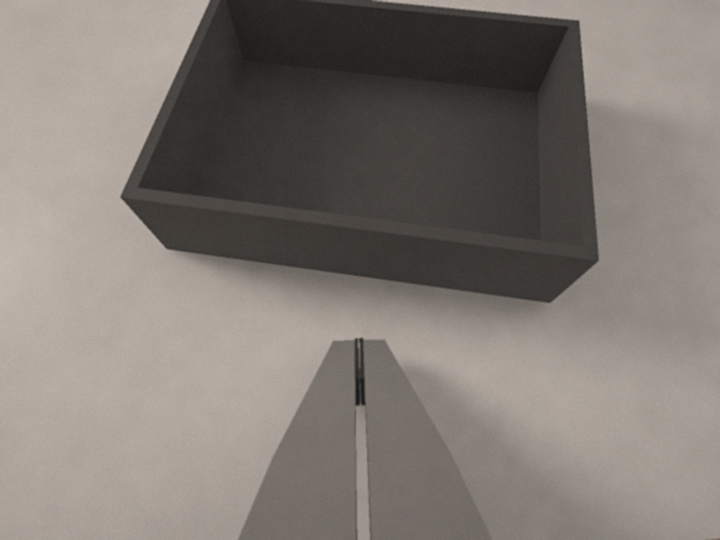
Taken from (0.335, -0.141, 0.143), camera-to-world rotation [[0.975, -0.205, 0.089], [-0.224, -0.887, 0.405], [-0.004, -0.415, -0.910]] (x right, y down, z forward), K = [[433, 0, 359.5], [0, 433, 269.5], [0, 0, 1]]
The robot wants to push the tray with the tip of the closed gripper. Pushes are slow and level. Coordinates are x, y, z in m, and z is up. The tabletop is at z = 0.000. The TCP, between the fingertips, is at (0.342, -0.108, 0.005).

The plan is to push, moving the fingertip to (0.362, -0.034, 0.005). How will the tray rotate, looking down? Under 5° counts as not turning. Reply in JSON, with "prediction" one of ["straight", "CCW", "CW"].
{"prediction": "straight"}
